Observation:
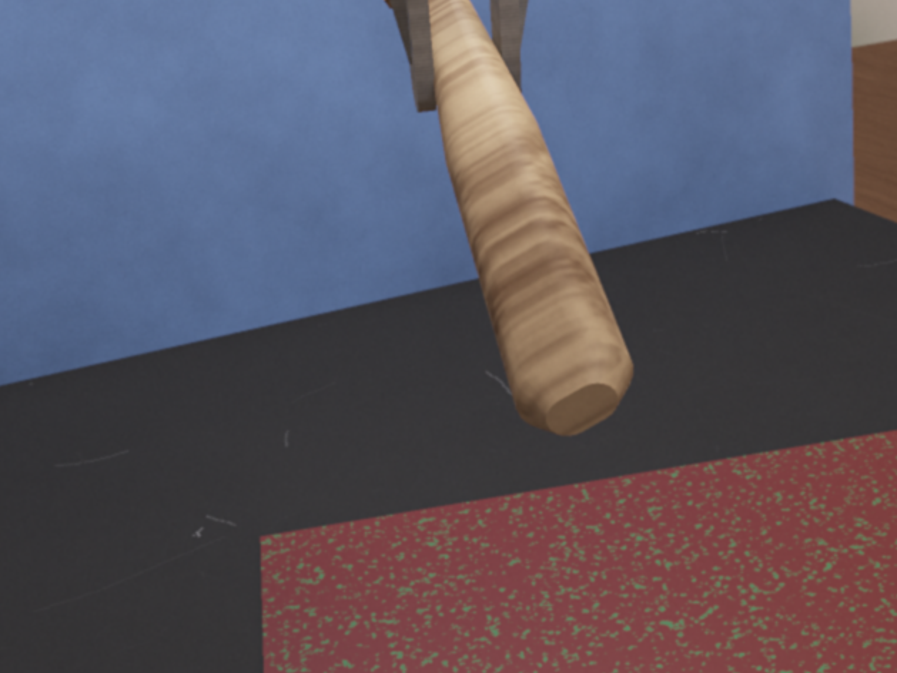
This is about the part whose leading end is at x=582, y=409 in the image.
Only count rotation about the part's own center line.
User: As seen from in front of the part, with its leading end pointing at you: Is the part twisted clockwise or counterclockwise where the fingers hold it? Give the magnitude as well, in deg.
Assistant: Counterclockwise, 28°
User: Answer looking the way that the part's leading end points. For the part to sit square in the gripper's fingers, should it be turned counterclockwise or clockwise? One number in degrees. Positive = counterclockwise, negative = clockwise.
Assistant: 28
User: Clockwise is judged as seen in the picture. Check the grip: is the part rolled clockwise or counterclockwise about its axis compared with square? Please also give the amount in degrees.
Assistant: Counterclockwise, 28°
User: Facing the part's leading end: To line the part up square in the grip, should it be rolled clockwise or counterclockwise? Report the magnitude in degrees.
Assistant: Clockwise, 28°
